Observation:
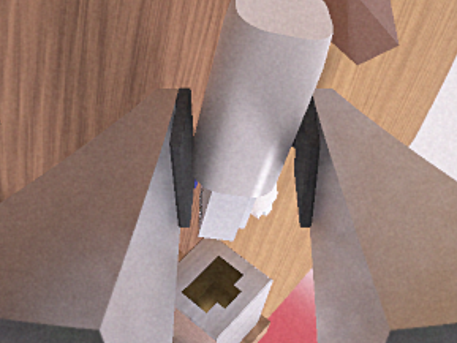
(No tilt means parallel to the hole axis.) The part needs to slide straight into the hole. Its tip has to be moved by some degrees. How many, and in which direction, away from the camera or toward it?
9 degrees, away from the camera.
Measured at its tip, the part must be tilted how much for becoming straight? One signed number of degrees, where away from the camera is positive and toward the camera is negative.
+9°
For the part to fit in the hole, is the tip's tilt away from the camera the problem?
No
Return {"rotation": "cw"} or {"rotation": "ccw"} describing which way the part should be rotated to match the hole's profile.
{"rotation": "cw"}
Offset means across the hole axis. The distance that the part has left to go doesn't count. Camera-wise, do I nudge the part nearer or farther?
nearer
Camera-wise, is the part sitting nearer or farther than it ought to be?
farther
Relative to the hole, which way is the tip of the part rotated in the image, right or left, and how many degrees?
Left, 8 degrees
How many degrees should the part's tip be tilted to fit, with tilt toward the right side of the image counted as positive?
8°
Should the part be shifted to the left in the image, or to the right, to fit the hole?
It should be shifted to the right.
